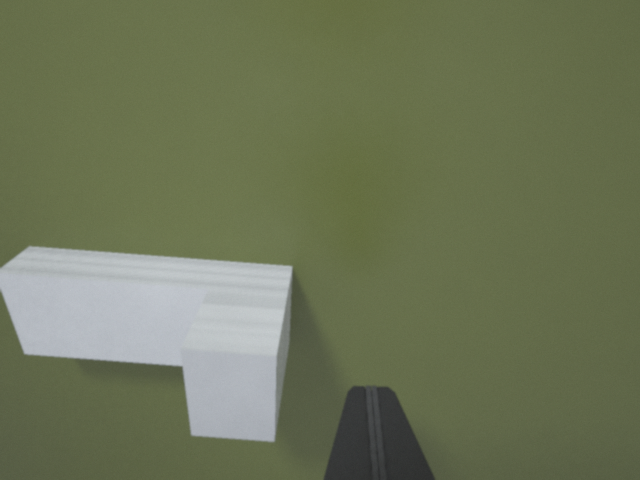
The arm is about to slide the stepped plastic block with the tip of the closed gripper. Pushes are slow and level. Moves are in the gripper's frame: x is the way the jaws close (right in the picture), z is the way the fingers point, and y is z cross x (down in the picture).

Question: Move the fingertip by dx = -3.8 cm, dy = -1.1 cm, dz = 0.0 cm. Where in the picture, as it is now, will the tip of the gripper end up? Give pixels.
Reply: (217, 356)

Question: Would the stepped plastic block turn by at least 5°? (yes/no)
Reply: yes

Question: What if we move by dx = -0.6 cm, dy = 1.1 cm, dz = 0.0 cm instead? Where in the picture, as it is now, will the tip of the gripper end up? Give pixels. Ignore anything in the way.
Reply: (345, 418)
